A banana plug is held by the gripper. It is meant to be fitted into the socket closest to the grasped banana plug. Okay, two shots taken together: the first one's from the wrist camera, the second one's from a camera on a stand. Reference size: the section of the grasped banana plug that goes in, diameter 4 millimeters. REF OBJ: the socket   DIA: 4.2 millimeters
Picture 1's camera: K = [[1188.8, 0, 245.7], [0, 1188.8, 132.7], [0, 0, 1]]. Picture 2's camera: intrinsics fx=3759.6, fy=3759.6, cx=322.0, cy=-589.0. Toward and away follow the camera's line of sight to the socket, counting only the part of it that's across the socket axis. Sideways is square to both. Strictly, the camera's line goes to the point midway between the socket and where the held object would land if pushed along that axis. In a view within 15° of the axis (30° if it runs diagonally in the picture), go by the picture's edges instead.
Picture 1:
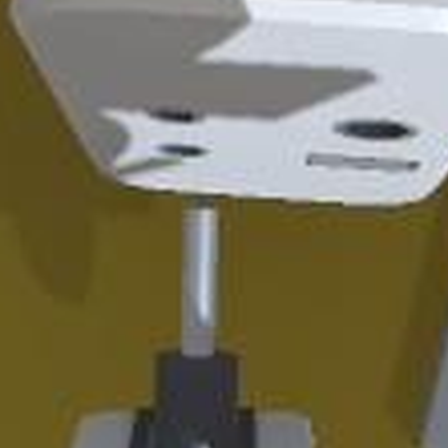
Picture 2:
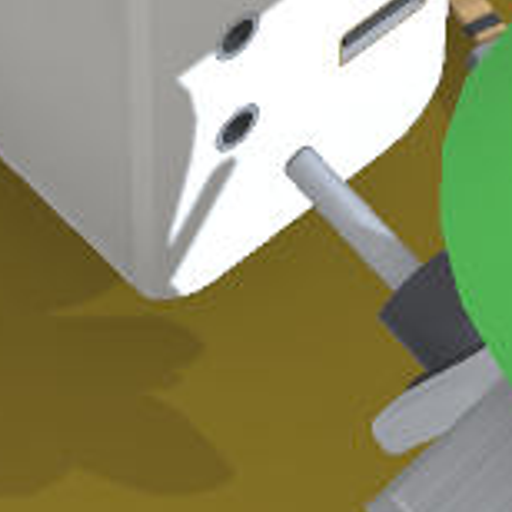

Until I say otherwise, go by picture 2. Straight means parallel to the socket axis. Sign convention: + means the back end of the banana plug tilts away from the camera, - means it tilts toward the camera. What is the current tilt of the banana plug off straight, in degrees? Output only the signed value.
+15
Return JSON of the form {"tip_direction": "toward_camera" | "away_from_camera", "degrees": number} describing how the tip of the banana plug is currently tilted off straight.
{"tip_direction": "toward_camera", "degrees": 15}
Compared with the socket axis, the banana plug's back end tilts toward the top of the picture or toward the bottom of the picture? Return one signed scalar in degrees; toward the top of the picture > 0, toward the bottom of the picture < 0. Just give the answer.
-5
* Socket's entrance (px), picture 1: [183, 150]
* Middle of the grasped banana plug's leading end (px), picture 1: [201, 204]
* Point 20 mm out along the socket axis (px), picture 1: [167, 321]
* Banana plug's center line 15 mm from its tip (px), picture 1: [197, 331]
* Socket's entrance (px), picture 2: [237, 127]
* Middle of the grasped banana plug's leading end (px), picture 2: [294, 156]
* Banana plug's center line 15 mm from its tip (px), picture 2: [393, 262]
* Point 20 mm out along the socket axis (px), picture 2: [368, 247]
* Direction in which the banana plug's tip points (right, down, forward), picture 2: [-0.68, -0.66, 0.31]
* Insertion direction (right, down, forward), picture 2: [-0.68, -0.51, 0.53]
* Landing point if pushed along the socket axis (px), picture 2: [255, 121]
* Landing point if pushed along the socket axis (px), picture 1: [205, 154]
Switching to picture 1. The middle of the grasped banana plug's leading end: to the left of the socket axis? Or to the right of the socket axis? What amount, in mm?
3 mm right
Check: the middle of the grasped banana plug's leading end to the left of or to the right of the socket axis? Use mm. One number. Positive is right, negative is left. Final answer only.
3
